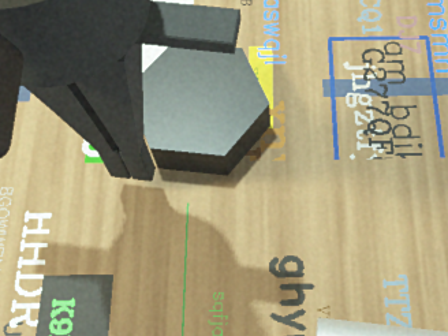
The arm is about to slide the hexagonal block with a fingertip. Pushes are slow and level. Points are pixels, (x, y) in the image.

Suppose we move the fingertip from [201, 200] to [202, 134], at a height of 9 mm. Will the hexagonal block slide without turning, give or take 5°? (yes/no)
yes

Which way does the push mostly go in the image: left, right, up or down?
up
